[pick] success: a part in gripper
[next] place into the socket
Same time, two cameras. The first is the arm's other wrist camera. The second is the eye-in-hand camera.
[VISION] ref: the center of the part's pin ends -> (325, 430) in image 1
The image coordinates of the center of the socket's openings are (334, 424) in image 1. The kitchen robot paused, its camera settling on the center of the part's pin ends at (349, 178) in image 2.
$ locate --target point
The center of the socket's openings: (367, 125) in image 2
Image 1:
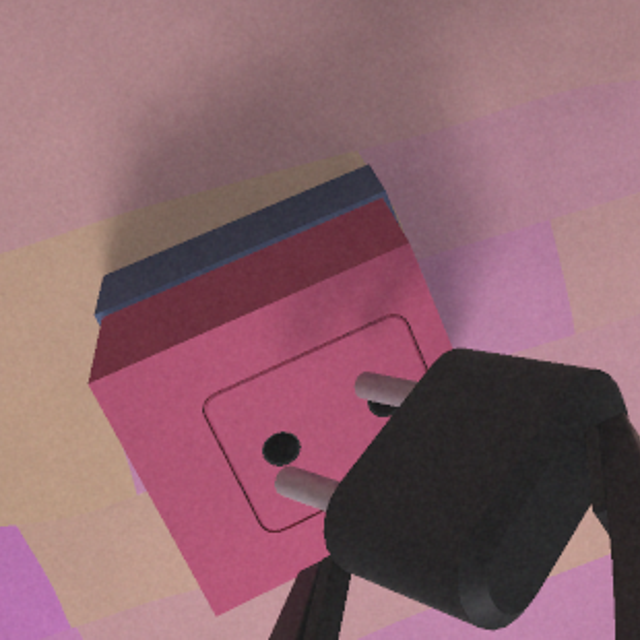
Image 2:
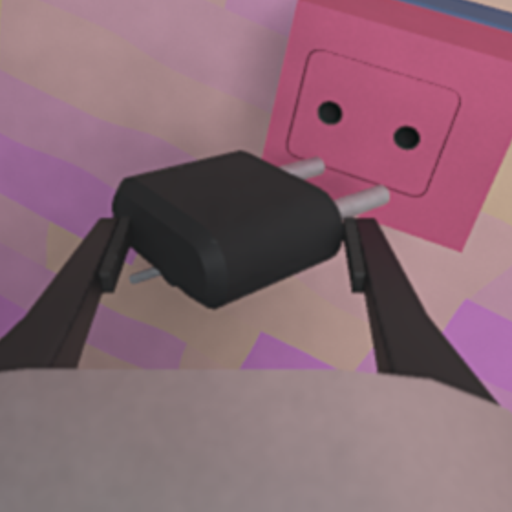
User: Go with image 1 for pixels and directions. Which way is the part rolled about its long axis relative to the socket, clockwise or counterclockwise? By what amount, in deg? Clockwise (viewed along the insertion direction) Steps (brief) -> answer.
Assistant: Across its leading end, its midline runs from (276, 491) to (371, 374)
Matched to the socket, that would run from (268, 479) to (377, 386)
So it's rolled about 12° counterclockwise
Answer: counterclockwise, 12°

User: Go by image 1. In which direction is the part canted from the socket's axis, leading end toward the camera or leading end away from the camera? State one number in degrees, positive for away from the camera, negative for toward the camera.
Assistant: 7

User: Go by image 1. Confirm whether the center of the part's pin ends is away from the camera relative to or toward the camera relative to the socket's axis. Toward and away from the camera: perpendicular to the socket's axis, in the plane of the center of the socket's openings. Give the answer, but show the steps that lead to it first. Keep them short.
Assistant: Image 1: leading end at (325, 430), socket at (334, 424)
Image 2: leading end at (349, 178), socket at (367, 125)
Let g be the gap along the axis, d the offset away from image 1's camera, and s the offset to the right in image 1
s ≈ -1.5 mm
In image 1 it looks 0.5 mm out along the axis: 0.48 g + 0.87 d + 0.01 s = 0.5
In image 2 it looks 12.5 mm out along the axis: 0.4 g - 0.91 d - 0.06 s = 12.5
Solving: g = 14.4 mm, d = -7.3 mm
Answer: toward
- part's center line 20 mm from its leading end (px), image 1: (408, 453)
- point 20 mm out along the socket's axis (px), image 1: (350, 487)
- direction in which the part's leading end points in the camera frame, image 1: [-0.72, 0.03, 0.69]
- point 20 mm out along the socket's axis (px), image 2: (352, 161)
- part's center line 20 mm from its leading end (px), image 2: (282, 200)
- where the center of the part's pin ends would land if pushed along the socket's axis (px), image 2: (360, 152)
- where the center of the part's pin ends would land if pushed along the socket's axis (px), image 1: (315, 389)
